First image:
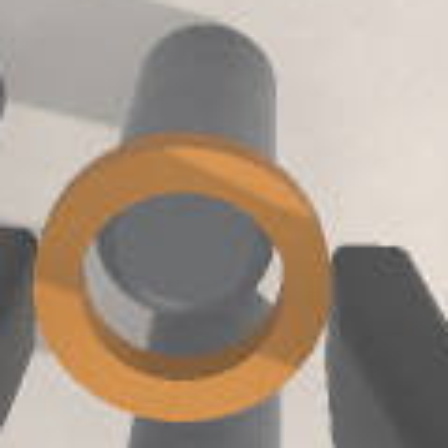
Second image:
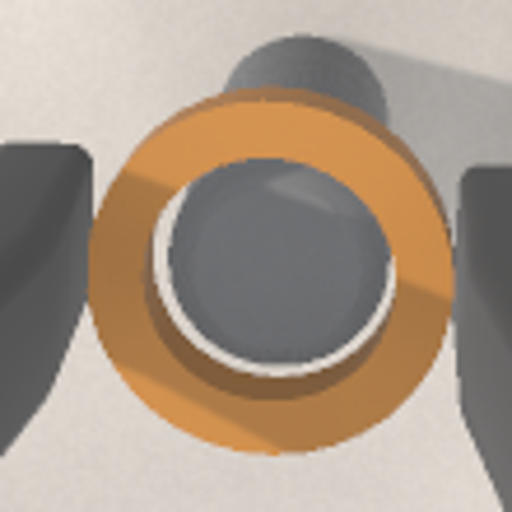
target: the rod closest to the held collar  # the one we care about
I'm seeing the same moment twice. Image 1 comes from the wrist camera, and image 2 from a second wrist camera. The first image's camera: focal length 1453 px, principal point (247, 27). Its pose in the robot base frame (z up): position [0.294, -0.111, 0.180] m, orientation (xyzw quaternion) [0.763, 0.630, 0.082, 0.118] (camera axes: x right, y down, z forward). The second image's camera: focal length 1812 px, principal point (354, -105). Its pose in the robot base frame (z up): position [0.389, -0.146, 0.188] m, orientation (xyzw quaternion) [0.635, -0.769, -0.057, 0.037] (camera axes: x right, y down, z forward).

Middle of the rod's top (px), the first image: (183, 245)
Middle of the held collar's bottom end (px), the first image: (183, 267)
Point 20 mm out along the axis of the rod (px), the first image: (166, 358)
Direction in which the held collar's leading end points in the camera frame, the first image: [-0.02, -0.27, 0.96]
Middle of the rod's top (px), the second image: (277, 269)
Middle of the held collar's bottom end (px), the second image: (275, 259)
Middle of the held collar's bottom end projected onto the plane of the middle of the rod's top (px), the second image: (276, 251)
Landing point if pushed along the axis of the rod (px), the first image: (184, 258)
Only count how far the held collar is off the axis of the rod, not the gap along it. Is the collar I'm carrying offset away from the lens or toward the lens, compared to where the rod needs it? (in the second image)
It's offset toward the lens.
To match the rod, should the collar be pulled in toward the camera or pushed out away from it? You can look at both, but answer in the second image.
Pushed out
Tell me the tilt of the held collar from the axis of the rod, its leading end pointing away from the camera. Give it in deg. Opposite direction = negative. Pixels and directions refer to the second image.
-1
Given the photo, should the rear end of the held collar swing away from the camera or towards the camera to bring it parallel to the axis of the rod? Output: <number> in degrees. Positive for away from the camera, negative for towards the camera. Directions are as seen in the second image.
-1
